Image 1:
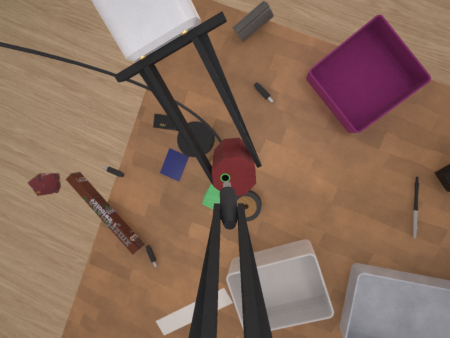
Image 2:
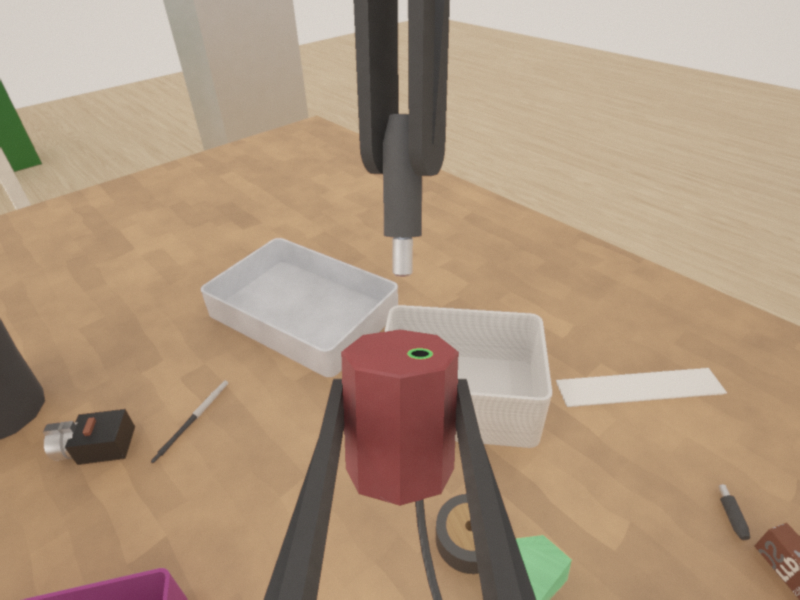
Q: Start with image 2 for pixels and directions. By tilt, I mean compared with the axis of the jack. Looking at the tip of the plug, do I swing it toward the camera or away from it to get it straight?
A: Away
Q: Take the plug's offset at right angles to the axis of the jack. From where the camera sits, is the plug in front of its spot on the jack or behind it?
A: in front
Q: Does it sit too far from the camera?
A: No.
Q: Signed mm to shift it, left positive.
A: -5 mm
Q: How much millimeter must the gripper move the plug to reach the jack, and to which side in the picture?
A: 5 mm to the right
